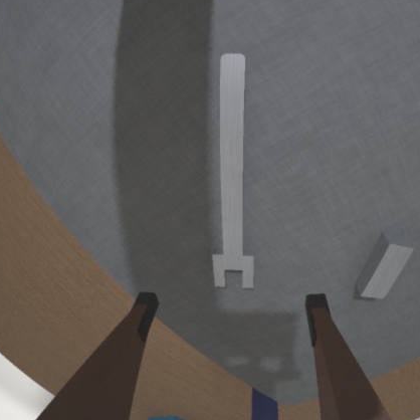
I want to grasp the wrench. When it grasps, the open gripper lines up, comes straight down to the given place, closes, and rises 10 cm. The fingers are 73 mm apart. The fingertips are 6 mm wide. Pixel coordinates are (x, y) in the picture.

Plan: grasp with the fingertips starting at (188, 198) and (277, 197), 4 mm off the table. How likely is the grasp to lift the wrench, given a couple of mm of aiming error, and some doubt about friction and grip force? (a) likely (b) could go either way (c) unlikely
a
